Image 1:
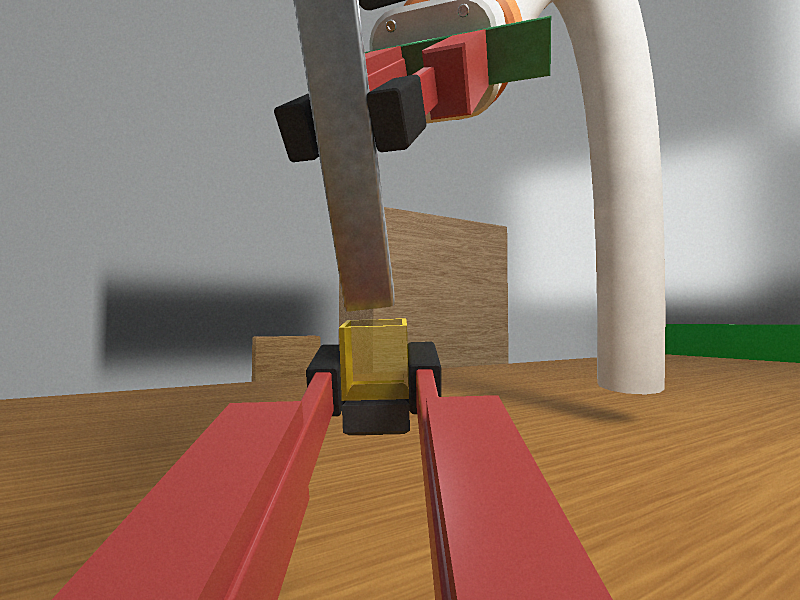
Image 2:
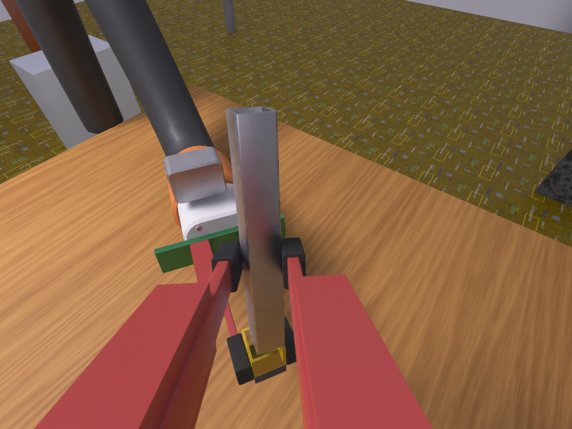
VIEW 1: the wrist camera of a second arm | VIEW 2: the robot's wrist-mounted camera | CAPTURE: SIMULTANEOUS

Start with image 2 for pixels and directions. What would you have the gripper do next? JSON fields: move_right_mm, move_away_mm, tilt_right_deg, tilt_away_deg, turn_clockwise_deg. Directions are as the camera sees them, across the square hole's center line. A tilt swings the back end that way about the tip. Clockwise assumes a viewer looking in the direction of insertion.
{"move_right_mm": -2.1, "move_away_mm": 3.4, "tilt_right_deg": -1, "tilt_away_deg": -16, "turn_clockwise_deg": 0}

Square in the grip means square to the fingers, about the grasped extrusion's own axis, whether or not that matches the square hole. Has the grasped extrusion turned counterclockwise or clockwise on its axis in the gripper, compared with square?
counterclockwise
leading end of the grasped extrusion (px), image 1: (370, 300)
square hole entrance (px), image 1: (374, 322)
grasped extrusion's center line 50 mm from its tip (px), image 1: (346, 129)
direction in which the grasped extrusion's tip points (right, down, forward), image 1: [0.11, 0.94, 0.33]
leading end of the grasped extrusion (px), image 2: (267, 339)
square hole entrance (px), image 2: (263, 339)
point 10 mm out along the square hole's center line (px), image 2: (261, 330)
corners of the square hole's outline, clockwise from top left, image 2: (244, 331), (272, 320), (282, 347), (253, 359)
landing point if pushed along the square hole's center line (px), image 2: (267, 344)
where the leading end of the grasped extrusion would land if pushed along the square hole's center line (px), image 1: (371, 321)

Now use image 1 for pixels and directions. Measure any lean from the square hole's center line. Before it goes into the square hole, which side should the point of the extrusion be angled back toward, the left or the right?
It should be angled back toward the left.

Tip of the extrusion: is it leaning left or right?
Right.
